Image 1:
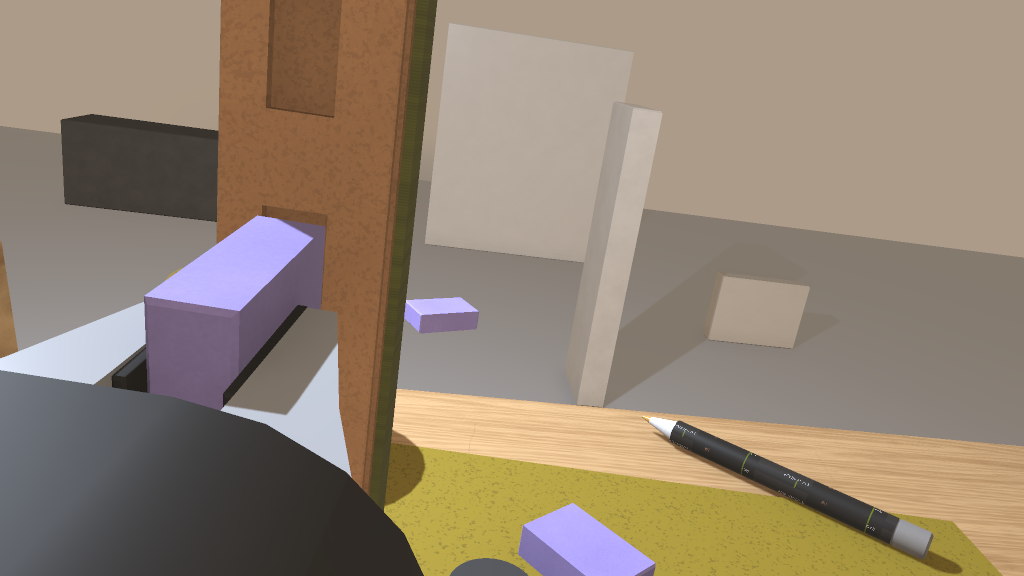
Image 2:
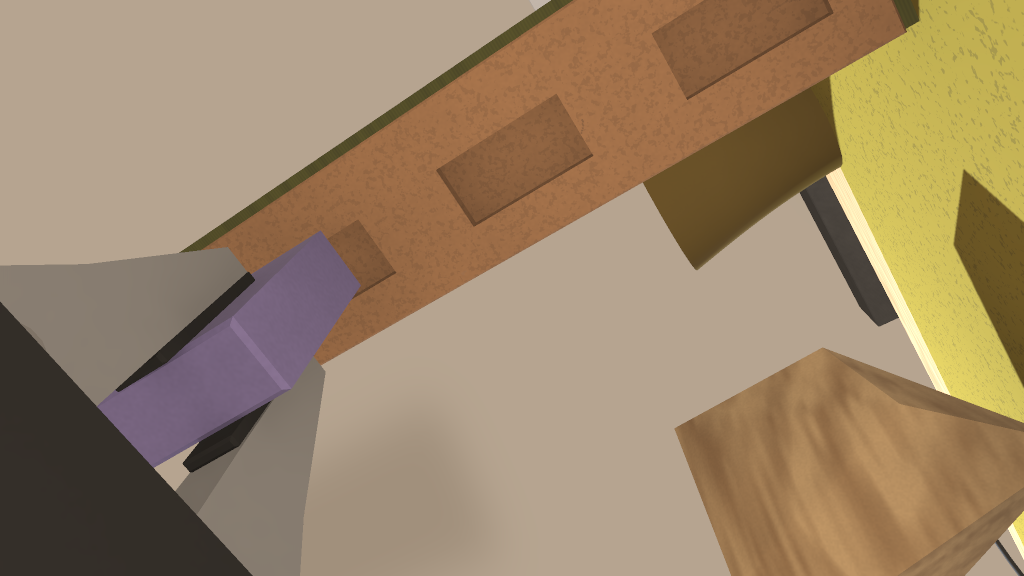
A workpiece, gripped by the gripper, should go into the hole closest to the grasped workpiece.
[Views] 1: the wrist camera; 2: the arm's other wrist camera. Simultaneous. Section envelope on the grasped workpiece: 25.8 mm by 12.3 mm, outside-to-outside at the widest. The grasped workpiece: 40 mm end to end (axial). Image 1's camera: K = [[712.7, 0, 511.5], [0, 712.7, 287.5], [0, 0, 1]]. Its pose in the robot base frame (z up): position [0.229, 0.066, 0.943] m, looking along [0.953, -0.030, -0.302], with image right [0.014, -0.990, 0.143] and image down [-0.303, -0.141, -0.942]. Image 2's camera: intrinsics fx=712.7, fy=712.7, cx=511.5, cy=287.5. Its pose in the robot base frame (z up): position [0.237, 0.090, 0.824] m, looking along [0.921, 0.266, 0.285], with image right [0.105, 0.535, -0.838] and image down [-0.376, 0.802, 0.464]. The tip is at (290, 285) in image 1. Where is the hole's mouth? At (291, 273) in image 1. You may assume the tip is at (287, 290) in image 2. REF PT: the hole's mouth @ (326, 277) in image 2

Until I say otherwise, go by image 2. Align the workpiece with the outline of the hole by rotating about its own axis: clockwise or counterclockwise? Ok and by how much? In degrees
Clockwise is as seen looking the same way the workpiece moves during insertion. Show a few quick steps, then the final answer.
Across its tip, its midline runs from (269, 267) to (304, 313)
Matched to the hole, that would run from (269, 267) to (305, 313)
So it's rolled about 1° clockwise
So: Counterclockwise, 1°
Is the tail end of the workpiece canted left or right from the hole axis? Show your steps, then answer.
Tip at (287, 290)
30 mm back along its center line: (219, 364)
If it were straight, that would be at (207, 367)
The difference has a component of 12.3 px right
At about 6.45 px/mm, that's 12.3 / 6.45 = 1.9 mm
Its tail end leans asin(1.9 / 30) = 4° that way, so its tip points left
So: Right
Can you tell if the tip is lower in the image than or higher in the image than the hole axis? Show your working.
Tip at (287, 290), hole at (326, 277)
Gap along the axis ≈ 11.9 mm
Pushed straight in, it lands at (310, 268)
Its miss has a component of 8.9 px up in the image
Scale that way ≈ 4.63 px/mm
Offset = 8.9 / 4.63 = 1.9 mm
So: Higher
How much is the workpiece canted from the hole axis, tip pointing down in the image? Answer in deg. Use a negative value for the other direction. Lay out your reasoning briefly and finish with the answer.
Tip at (287, 290)
30 mm back along its center line: (219, 364)
If it were straight, that would be at (207, 367)
The difference has a component of 3.4 px up in the image
At about 6.07 px/mm, that's 3.4 / 6.07 = 0.6 mm
Its tail end leans asin(0.6 / 30) = 1° that way, so its tip points down in the image
So: 1
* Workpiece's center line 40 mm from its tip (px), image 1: (191, 392)
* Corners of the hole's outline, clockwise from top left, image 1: (262, 205), (327, 214), (319, 337), (257, 329)
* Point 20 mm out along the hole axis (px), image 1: (256, 305)
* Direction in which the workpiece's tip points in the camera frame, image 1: [0.04, -0.36, 0.93]
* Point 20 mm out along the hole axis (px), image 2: (287, 318)
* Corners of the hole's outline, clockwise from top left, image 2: (258, 282), (358, 219), (396, 272), (297, 331)
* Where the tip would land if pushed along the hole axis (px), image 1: (308, 268)
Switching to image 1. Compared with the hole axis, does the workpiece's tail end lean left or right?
Left
